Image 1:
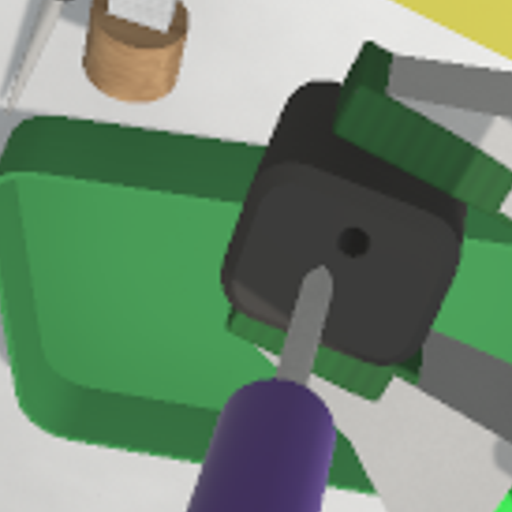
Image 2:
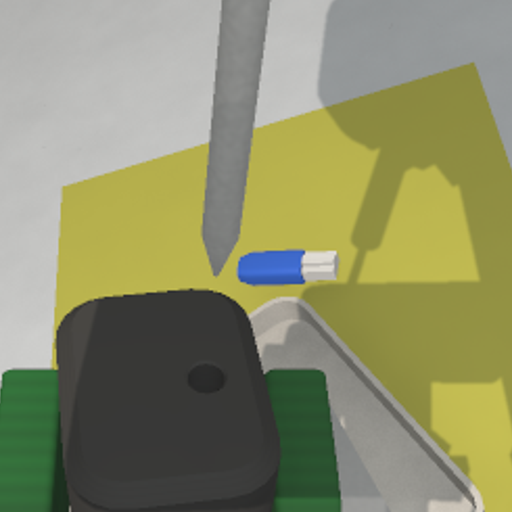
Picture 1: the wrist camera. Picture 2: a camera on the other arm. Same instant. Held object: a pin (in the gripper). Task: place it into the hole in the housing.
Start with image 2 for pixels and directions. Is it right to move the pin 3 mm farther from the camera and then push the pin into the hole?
No. That move goes the wrong way. Tilt the pin's back end 2° left, pivoting on its tip. Move the pin 3 mm closer to the camera. Then guide it straight in.
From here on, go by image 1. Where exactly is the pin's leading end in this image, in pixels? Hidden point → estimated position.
(323, 267)
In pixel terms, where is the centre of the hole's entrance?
(353, 243)
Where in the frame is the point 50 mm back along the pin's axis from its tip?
(264, 476)
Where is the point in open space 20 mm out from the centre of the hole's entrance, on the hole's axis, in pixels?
(334, 314)
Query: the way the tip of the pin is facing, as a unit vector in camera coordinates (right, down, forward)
[0.17, -0.56, 0.81]
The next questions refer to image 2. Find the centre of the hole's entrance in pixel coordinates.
(206, 376)
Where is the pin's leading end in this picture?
(216, 274)
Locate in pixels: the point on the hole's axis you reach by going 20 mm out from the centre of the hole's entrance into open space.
(213, 229)
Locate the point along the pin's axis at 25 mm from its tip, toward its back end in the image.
(242, 30)
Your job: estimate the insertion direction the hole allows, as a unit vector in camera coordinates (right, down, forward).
[0.00, 0.65, 0.76]
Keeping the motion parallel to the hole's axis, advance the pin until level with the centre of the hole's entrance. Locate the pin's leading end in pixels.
(211, 354)
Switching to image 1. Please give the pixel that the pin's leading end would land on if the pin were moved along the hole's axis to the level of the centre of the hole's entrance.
(334, 227)
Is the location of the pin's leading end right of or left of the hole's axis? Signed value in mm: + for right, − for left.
-3
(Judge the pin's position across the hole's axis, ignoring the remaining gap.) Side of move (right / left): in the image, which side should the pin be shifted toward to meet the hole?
Right
